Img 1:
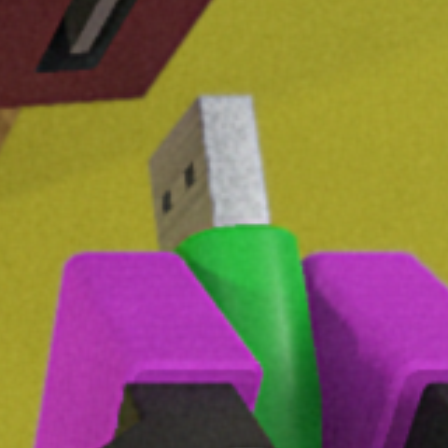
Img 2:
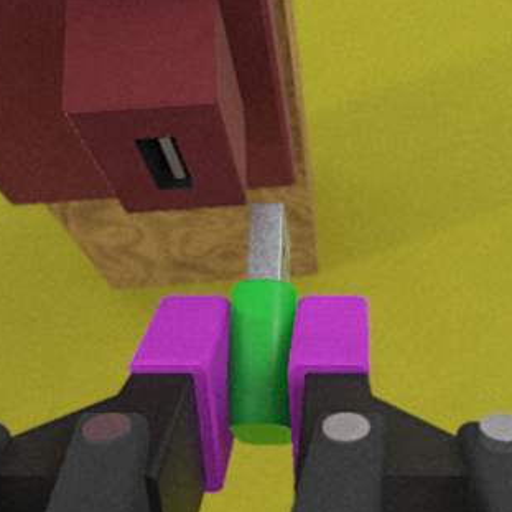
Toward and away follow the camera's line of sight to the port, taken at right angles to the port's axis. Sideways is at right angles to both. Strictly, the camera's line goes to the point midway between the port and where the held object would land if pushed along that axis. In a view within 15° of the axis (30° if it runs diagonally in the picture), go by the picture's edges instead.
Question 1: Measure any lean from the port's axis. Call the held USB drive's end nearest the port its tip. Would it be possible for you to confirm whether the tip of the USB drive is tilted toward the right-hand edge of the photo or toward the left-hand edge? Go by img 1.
It is tilted toward the right-hand edge.
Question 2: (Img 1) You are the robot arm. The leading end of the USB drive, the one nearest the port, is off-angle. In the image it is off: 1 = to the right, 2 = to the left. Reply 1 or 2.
1
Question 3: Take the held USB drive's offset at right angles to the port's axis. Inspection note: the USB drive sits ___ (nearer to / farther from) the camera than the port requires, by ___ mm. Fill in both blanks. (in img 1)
Farther from, 15.8 mm
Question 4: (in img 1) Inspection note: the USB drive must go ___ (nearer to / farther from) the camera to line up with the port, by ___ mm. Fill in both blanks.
Nearer to, 15.8 mm
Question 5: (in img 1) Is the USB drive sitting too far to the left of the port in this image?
No
